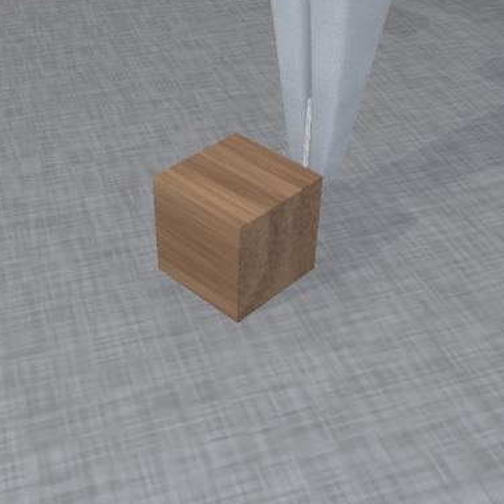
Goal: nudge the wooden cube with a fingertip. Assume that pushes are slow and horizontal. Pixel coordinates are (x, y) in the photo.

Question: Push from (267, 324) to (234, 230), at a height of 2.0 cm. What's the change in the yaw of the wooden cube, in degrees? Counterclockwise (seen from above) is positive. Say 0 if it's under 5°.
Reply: -17
